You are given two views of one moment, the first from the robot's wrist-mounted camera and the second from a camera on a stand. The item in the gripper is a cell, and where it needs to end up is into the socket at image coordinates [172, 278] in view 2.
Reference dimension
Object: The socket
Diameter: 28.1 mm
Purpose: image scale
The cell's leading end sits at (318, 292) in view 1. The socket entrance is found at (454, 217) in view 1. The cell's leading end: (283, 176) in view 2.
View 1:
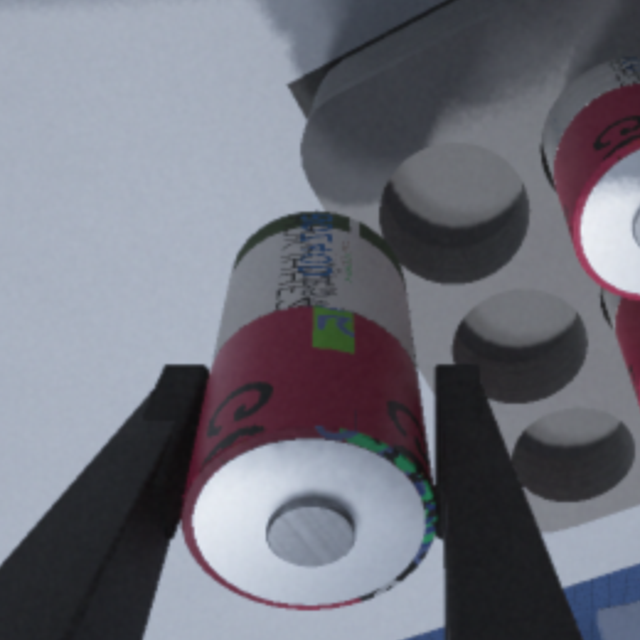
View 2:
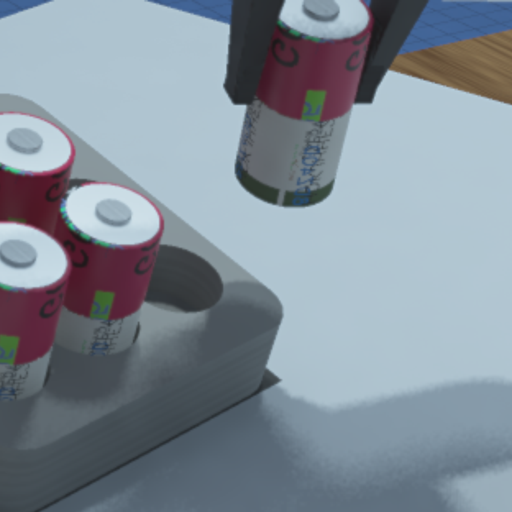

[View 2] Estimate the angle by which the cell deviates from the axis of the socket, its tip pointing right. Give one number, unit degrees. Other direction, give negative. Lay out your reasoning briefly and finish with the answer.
Tip at (283, 176)
50 mm back along its center line: (320, 10)
If it were straight, that would be at (337, 9)
The difference has a component of 16.0 px left
At about 4.17 px/mm, that's 16.0 / 4.17 = 3.8 mm
Its back end leans asin(3.8 / 50) = 4° that way, so its tip points right
So: 4
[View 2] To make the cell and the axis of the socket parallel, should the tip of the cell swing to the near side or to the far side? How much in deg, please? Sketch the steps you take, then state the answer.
Tip at (283, 176)
50 mm back along its center line: (320, 10)
If it were straight, that would be at (337, 9)
The difference has a component of 4.8 px to the near side
At about 2.11 px/mm, that's 4.8 / 2.11 = 2.3 mm
Its back end leans asin(2.3 / 50) = 3° that way, so its tip points to the far side
So: 3° to the near side
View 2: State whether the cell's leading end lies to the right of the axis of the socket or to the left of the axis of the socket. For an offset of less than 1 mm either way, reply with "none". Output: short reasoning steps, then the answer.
Tip at (283, 176), socket at (172, 278)
Gap along the axis ≈ 36.0 mm
Pushed straight in, it lands at (249, 284)
Its miss has a component of 75.7 px right
Scale that way ≈ 3.75 px/mm
Offset = 75.7 / 3.75 = 20.2 mm
So: right
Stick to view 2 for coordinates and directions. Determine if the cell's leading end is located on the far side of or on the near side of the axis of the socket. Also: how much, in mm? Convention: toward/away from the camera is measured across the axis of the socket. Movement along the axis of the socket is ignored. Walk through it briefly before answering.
View 2: tip at (283, 176), socket at (172, 278)
View 1: tip at (318, 292), socket at (454, 217)
Let g be the gap along the axis, d the offset away from view 2's camera, and s the offset to the right in view 2
s ≈ 20.2 mm
In view 2 it looks 32.9 mm out along the axis: 0.8 g + 0.6 d - 0.01 s = 32.9
In view 1 it looks -20.8 mm across the axis (right is positive): -0.57 d - 0.82 s = -20.8
Solving: g = 35.8 mm, d = 7.4 mm
So: 7.4 mm to the far side
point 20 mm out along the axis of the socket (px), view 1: (457, 266)
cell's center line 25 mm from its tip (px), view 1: (315, 388)
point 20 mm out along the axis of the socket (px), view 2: (189, 218)
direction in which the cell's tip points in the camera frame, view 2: [-0.17, 0.66, 0.73]
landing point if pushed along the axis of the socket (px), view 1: (339, 197)
